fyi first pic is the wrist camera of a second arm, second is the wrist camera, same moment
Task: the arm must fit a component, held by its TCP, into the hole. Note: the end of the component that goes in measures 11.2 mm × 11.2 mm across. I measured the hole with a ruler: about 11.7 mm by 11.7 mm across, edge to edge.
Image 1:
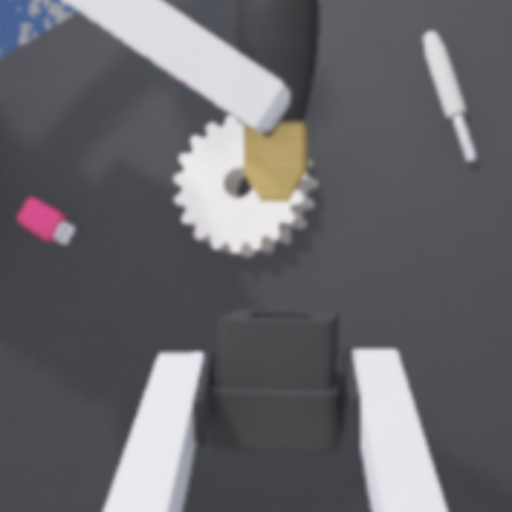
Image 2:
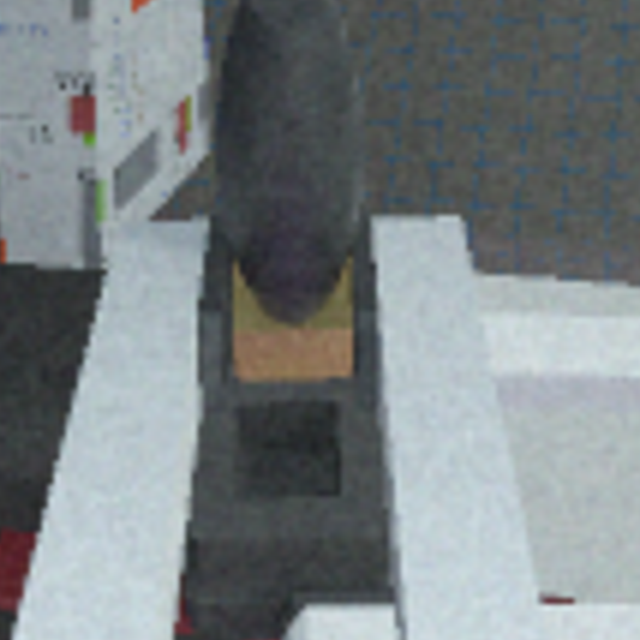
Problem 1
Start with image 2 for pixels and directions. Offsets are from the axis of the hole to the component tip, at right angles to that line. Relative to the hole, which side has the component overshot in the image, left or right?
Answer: Right
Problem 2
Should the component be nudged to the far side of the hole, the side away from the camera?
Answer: Yes
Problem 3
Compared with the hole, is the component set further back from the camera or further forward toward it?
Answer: Further forward
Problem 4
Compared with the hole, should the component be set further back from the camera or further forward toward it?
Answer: Further back
